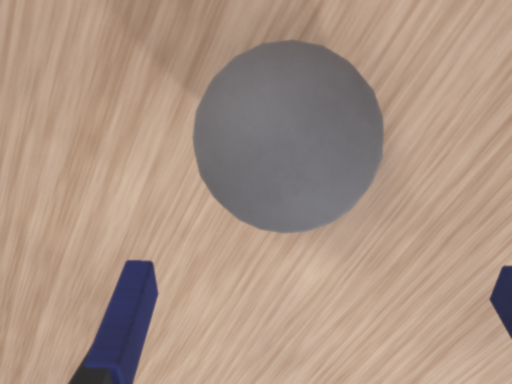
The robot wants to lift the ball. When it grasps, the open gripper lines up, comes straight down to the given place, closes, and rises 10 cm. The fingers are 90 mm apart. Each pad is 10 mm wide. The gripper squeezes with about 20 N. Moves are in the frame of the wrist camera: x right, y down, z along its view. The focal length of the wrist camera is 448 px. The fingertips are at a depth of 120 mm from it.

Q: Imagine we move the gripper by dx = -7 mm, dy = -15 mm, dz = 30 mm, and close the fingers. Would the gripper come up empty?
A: Yes

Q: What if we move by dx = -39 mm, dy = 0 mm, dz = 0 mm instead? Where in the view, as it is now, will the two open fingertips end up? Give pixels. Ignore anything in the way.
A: (10, 277) and (346, 282)

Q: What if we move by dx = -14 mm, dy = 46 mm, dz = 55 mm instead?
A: (152, 368) and (383, 372)
